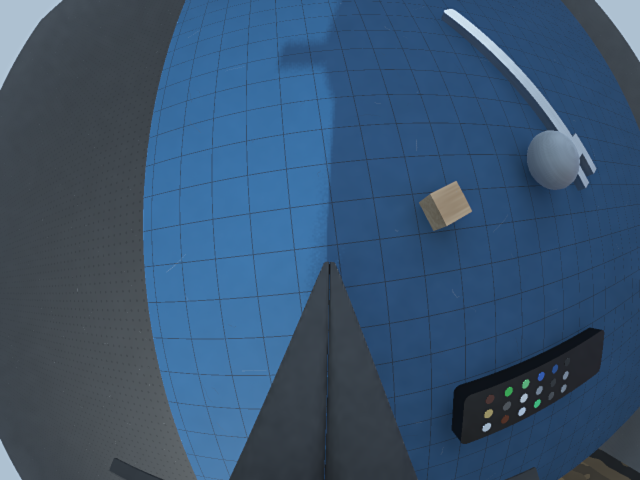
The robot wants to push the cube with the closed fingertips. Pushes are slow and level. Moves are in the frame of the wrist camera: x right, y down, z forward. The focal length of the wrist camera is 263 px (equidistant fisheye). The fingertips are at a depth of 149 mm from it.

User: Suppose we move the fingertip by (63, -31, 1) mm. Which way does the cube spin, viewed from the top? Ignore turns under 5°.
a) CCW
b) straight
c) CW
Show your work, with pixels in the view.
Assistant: The push goes from (329, 266) to (432, 213).
In the view, it goes mostly right.
The center of mass is at (444, 206).
The push's line passes through the center of mass.
Pushing right, through the center of mass, slides it with almost no turn.
Answer: b
